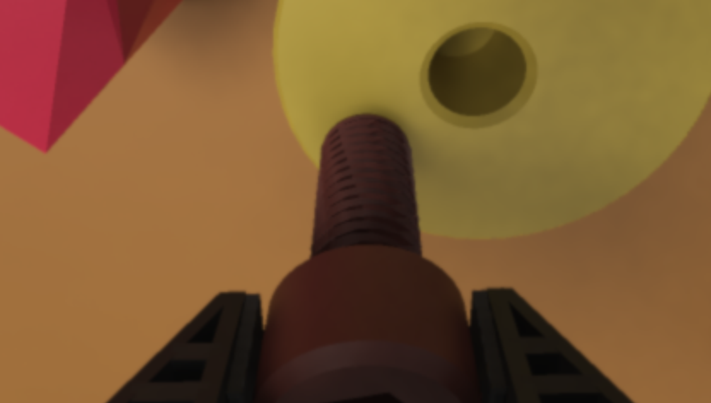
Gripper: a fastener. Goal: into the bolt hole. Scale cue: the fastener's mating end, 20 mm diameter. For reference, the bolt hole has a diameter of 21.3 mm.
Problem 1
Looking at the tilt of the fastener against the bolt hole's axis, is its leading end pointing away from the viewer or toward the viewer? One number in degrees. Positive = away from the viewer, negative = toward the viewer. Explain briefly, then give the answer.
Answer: Leading end at [366, 150]
50 mm back along its center line: [367, 327]
If it were straight, that would be at [371, 324]
The difference has a component of 2.9 px away from the viewer
At about 4.81 px/mm, that's 2.9 / 4.81 = 0.6 mm
Its tail end leans asin(0.6 / 50) = 1° that way, so its leading end points toward the viewer
Answer: -1

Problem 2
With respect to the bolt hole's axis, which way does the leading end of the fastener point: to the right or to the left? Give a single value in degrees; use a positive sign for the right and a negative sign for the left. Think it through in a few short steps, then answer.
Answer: Leading end at [366, 150]
50 mm back along its center line: [367, 327]
If it were straight, that would be at [371, 324]
The difference has a component of 5.5 px to the left
At about 6.46 px/mm, that's 5.5 / 6.46 = 0.9 mm
Its tail end leans asin(0.9 / 50) = 1° that way, so its leading end points to the right
Answer: 1

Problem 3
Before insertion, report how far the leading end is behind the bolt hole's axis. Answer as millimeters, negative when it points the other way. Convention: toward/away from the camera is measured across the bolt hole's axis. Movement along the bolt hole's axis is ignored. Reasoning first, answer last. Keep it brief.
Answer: Leading end at [366, 150], bolt hole at [478, 77]
Gap along the axis ≈ 1.9 mm
Pushed straight in, it lands at [366, 145]
Its miss has a component of 47.2 px away from the viewer
Scale that way ≈ 4.01 px/mm
Offset = 47.2 / 4.01 = 11.8 mm
Answer: 11.8
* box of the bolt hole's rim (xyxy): [429, 31, 528, 120]
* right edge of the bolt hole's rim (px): [528, 68]
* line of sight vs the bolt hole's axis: 28 degrees
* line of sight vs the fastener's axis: 33 degrees
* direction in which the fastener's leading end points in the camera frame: [-0.03, -0.46, 0.89]
